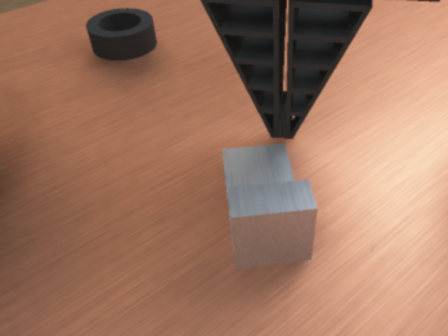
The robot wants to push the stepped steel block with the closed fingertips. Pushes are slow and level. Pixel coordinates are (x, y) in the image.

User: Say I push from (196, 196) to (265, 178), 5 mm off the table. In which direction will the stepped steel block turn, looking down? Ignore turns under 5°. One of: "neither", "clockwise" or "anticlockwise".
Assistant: clockwise

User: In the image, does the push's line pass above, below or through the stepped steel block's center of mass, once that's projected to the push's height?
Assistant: Above it

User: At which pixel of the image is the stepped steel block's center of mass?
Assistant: (265, 206)

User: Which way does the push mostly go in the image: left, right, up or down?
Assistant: right
